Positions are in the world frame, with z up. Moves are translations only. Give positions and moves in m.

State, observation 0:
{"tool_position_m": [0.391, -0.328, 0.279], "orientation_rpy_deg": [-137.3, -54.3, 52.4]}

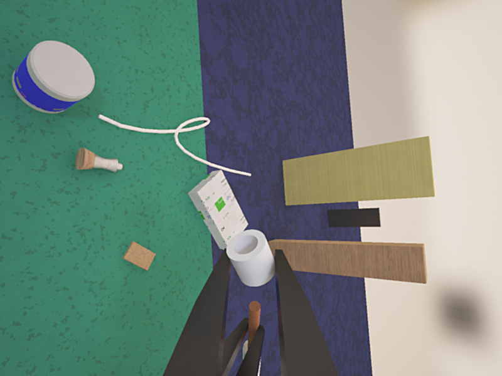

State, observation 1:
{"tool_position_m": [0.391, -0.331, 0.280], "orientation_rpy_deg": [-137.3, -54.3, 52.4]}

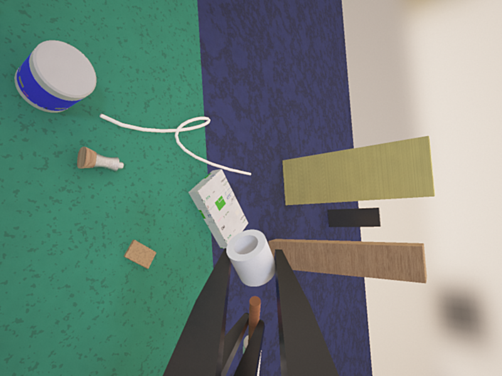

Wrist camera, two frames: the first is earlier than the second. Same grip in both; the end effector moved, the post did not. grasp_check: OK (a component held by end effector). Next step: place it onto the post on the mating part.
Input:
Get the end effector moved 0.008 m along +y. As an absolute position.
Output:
[0.391, -0.323, 0.280]
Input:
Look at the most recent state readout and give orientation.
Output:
[-137.3, -54.3, 52.4]
